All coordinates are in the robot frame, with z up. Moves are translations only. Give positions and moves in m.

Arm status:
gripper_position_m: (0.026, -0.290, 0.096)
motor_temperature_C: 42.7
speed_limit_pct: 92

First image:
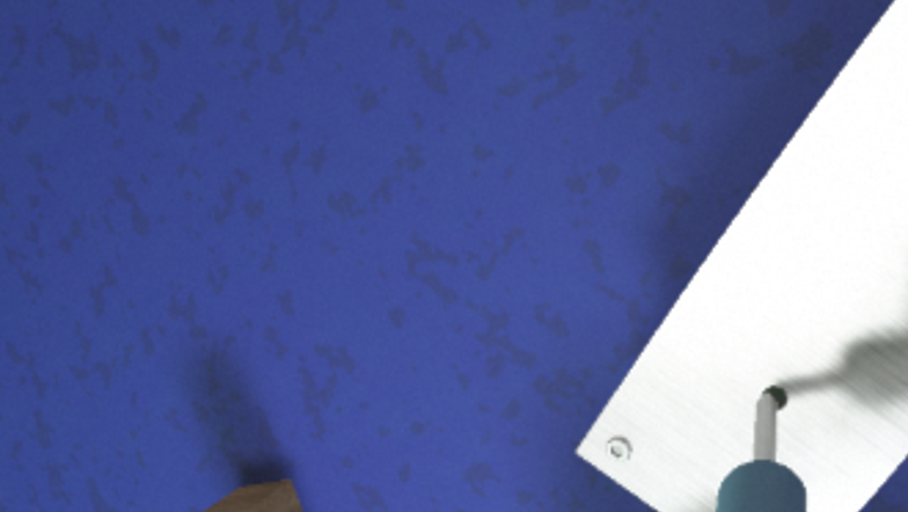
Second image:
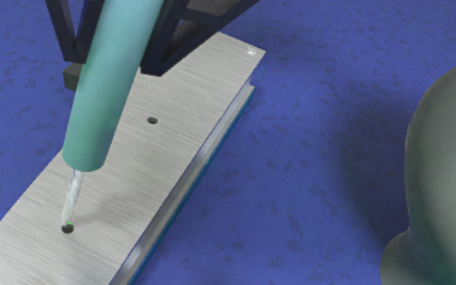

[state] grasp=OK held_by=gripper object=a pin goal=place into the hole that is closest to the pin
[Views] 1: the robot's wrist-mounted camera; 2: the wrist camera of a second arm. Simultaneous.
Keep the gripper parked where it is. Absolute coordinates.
(0.026, -0.290, 0.096)
